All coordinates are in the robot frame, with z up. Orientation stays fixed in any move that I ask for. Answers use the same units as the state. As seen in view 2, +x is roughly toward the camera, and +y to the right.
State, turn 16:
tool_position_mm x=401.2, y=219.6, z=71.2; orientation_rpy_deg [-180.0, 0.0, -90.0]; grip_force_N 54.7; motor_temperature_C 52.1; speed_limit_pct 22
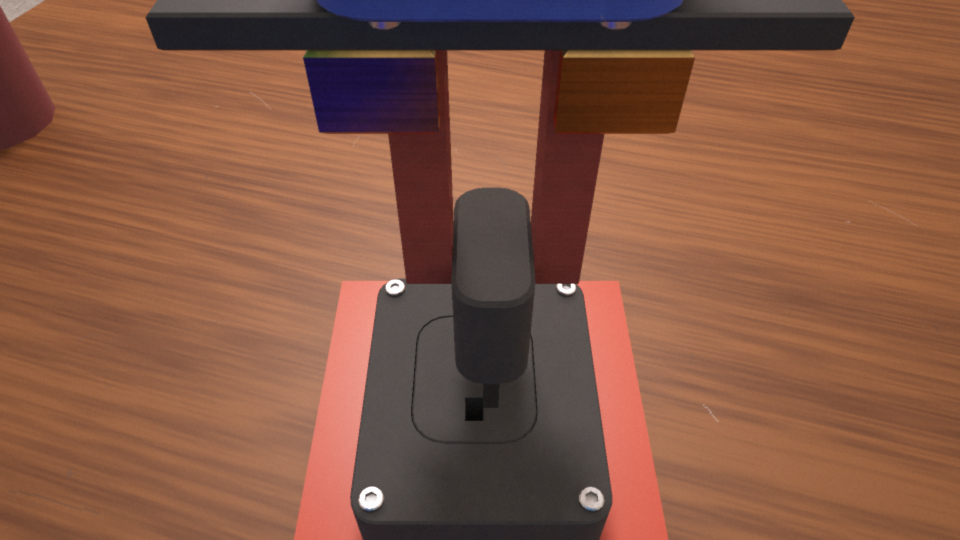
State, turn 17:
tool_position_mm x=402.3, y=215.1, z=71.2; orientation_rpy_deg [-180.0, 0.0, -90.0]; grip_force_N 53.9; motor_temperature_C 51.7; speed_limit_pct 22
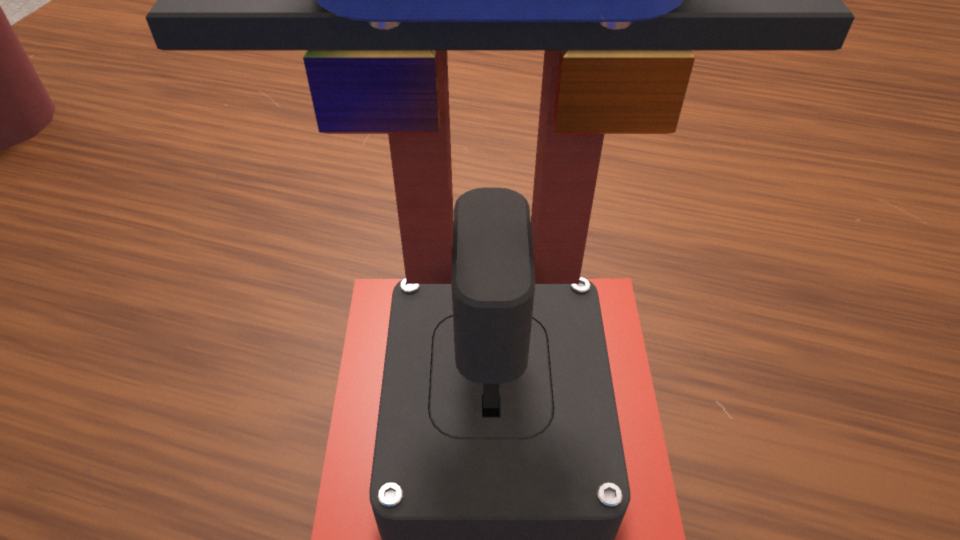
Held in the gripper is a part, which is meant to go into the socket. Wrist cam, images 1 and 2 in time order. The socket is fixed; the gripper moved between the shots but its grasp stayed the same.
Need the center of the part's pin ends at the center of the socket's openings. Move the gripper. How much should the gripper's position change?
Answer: x=0.1, y=0.2, z=-3.3
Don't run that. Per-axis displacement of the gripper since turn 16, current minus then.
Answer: x=1.1, y=-4.5, z=0.0
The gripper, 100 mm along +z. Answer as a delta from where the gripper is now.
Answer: x=0.0, y=0.0, z=100.0
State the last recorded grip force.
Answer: 53.9 N
